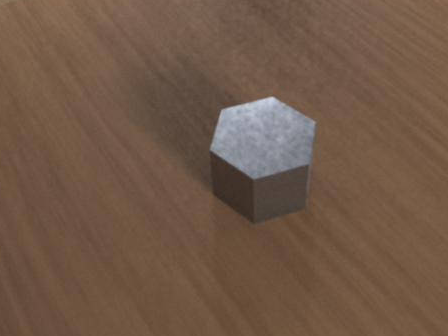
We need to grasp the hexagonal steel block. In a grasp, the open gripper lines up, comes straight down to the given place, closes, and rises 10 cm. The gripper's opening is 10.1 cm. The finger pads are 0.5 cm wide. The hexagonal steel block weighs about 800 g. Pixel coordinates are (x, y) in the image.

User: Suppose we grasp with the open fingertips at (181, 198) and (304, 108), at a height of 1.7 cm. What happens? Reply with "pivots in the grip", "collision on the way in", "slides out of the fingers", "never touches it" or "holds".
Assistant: holds
